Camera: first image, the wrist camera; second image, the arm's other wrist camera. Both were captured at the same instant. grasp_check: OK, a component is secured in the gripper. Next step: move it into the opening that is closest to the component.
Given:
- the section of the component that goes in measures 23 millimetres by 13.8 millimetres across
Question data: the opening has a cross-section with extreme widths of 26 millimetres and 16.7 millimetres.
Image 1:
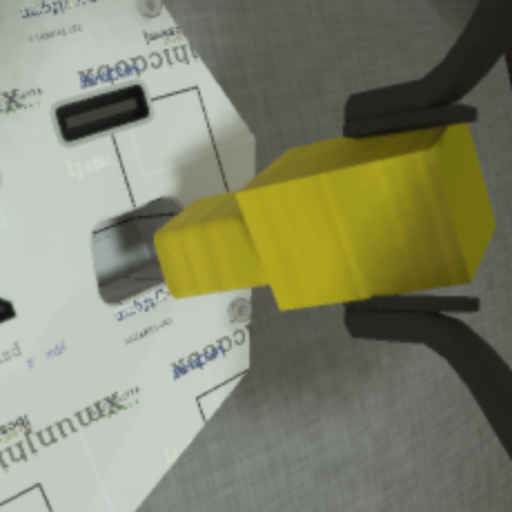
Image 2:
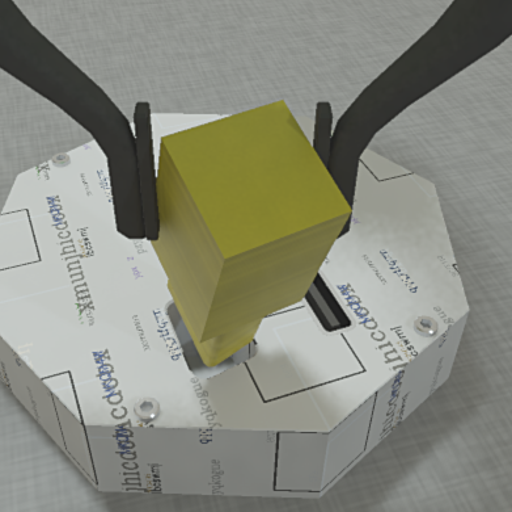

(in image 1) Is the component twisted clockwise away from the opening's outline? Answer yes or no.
No
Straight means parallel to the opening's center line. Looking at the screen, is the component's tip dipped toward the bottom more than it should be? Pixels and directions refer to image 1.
Yes
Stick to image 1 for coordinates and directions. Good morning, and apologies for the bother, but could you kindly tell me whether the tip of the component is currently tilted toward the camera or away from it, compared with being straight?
Toward
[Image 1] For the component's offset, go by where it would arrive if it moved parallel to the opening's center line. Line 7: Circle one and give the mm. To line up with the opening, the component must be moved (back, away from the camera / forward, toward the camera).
Forward, toward the camera, 4 mm
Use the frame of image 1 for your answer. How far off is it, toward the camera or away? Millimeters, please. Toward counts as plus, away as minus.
-4 mm
